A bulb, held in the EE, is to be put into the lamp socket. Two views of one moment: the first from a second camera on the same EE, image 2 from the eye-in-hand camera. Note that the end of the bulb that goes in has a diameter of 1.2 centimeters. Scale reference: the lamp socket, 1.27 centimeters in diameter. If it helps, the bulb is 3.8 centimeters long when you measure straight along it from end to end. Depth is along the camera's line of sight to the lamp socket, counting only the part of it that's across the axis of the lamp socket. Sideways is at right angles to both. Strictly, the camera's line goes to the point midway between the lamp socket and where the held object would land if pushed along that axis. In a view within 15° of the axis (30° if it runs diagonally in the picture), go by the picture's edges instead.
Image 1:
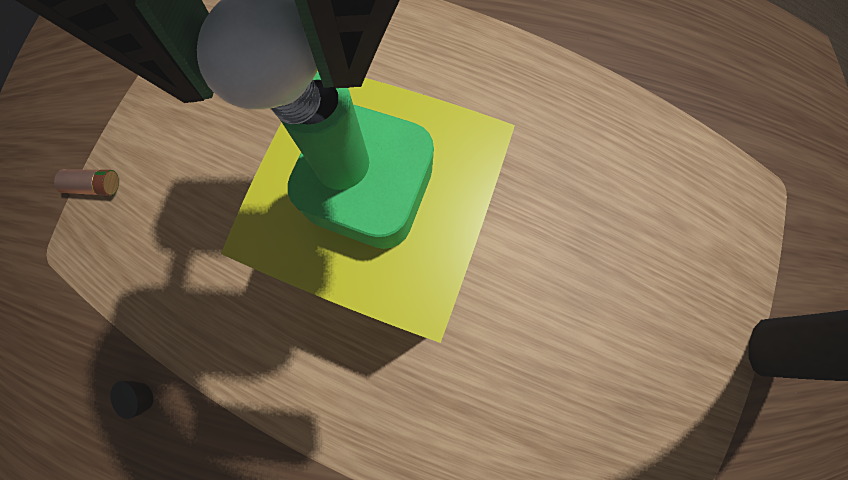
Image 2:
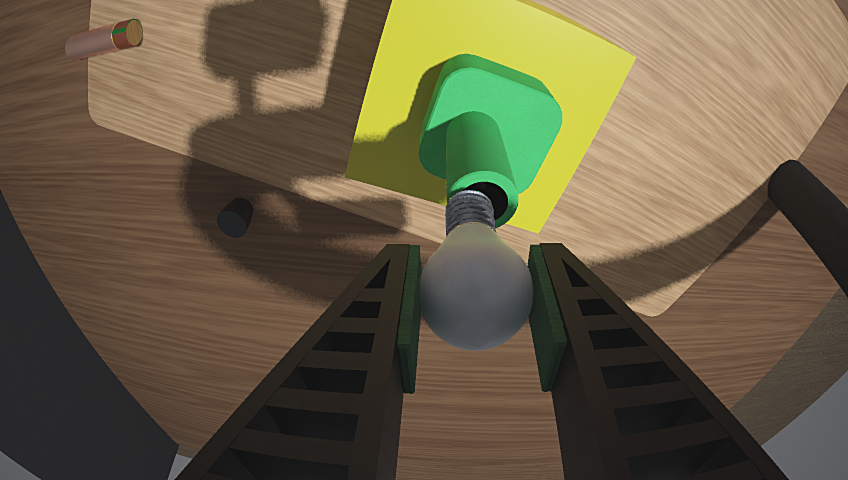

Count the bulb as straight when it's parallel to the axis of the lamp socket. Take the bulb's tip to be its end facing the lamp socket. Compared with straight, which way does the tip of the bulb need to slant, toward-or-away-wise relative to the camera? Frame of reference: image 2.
Away from the camera
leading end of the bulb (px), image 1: (297, 102)
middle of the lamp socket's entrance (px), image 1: (312, 101)
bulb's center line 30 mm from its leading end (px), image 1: (253, 36)
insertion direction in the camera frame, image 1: [-0.01, 0.21, 0.98]
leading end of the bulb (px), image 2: (468, 207)
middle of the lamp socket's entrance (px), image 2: (483, 203)
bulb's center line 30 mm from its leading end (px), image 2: (476, 307)
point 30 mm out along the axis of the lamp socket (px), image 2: (494, 290)
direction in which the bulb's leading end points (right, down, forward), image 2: [0.02, -0.72, 0.70]
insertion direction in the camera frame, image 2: [0.04, -0.63, 0.78]
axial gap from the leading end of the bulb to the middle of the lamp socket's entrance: 0.8 mm
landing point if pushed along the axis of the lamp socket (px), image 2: (468, 205)
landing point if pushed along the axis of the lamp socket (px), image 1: (298, 104)
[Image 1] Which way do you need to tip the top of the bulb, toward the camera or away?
away
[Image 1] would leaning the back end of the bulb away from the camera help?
yes
